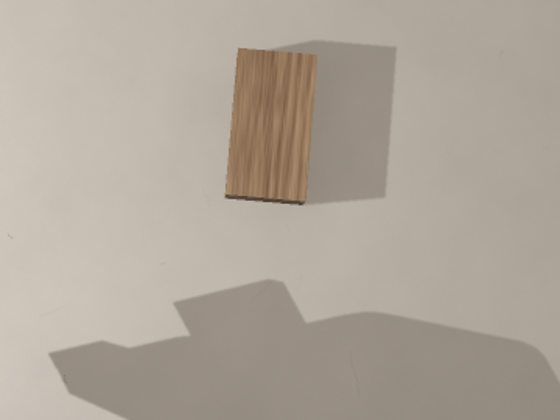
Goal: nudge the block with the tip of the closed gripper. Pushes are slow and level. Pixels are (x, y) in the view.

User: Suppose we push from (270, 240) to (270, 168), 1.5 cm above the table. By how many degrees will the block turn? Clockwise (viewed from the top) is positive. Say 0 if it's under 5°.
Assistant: 0
